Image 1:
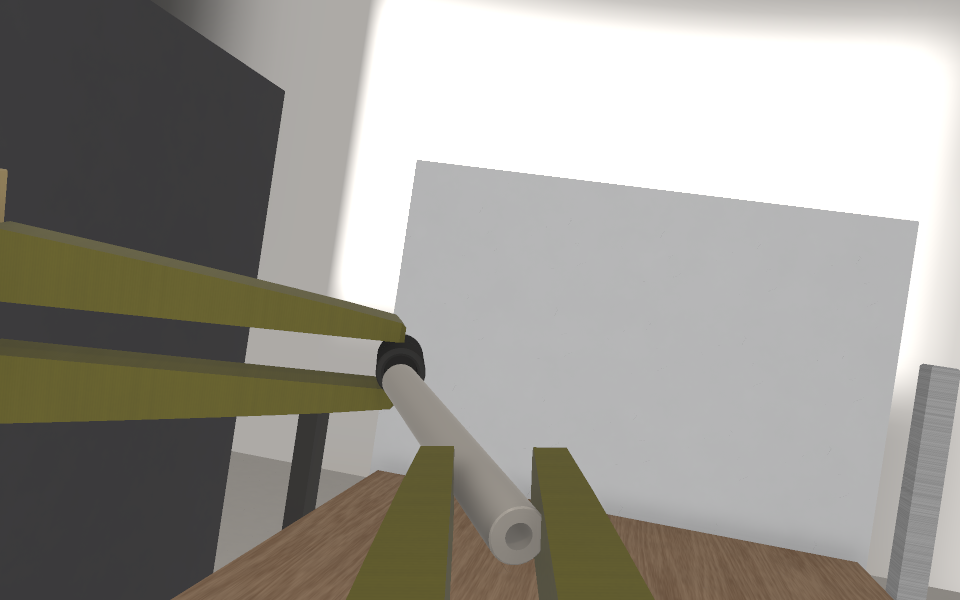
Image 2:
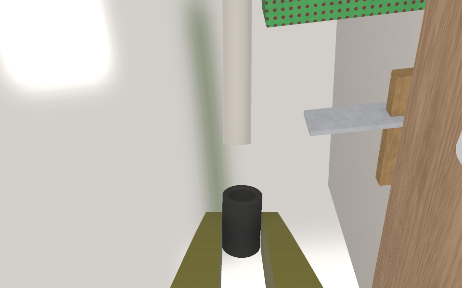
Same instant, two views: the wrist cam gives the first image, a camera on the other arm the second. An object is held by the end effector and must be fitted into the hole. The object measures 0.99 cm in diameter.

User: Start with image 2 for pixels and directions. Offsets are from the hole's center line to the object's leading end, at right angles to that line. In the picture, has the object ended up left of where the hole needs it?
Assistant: Yes
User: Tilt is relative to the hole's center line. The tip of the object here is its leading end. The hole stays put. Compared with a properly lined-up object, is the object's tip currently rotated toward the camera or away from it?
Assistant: The tip is rotated 10° toward the camera.
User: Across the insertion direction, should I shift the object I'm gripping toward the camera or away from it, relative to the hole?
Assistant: I should shift it away from the camera.
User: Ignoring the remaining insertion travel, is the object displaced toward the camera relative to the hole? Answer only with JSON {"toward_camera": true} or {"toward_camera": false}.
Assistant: {"toward_camera": true}
